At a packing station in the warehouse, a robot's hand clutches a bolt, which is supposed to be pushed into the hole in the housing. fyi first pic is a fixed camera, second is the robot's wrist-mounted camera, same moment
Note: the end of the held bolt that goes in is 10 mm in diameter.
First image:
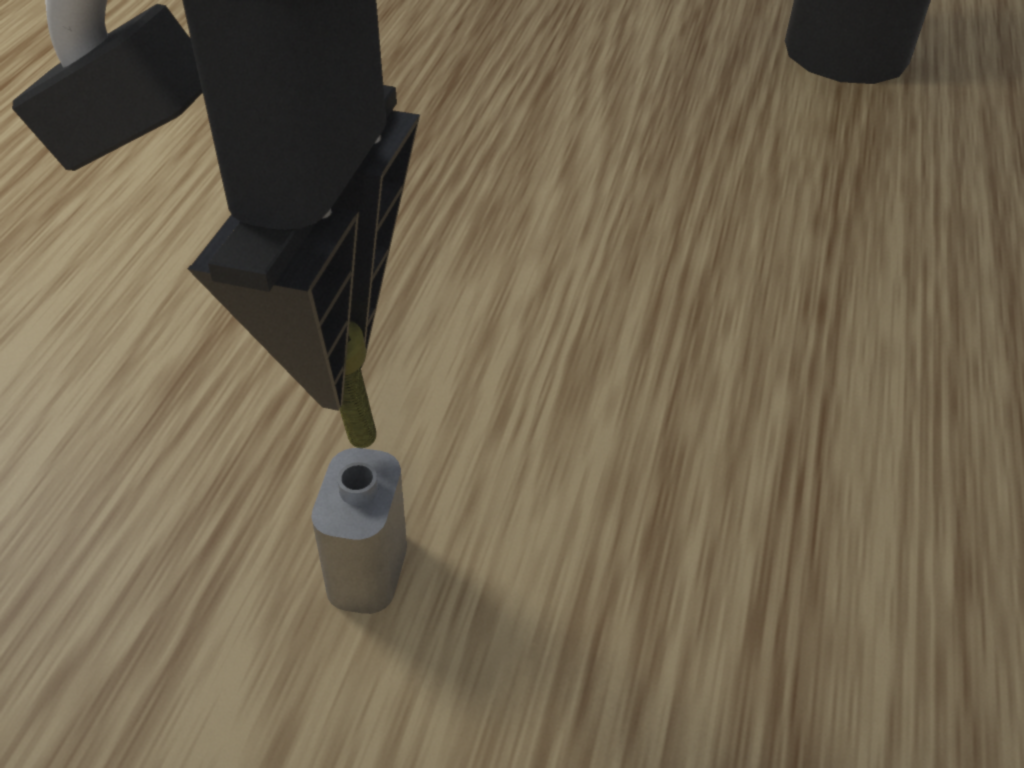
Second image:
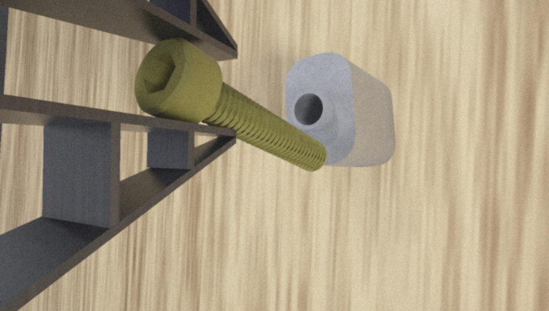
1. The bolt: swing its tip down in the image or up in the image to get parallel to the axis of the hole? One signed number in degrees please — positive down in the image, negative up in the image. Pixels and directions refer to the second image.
-12
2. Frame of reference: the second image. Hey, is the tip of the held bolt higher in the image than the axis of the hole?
No
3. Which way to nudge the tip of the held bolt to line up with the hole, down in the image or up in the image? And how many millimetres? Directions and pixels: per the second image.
Up, 14.4 mm
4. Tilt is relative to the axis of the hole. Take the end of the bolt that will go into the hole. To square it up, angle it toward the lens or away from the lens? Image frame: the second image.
Away from the lens
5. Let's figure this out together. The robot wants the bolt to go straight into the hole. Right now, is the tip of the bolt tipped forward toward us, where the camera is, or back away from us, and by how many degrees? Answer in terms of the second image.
Forward toward us, 4 degrees.
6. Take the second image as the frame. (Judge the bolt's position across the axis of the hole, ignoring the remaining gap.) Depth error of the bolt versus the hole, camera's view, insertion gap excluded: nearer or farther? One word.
nearer
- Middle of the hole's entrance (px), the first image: (357, 477)
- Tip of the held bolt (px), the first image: (362, 436)
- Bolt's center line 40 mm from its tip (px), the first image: (346, 375)
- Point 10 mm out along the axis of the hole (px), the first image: (354, 458)
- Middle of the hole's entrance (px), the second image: (308, 109)
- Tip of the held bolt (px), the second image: (313, 156)
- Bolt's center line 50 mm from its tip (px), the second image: (201, 96)
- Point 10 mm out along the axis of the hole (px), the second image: (292, 104)
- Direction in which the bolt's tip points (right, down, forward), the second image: [0.55, 0.25, 0.80]
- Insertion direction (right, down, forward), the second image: [0.54, 0.04, 0.84]
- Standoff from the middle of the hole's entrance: 2.5 mm
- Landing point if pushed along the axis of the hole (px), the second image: (317, 157)
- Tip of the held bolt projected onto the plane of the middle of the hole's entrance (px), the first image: (363, 440)
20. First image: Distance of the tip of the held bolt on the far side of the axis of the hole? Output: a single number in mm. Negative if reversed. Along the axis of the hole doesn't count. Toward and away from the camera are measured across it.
+15.4
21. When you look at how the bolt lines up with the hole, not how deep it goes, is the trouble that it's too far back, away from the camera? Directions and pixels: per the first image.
Yes
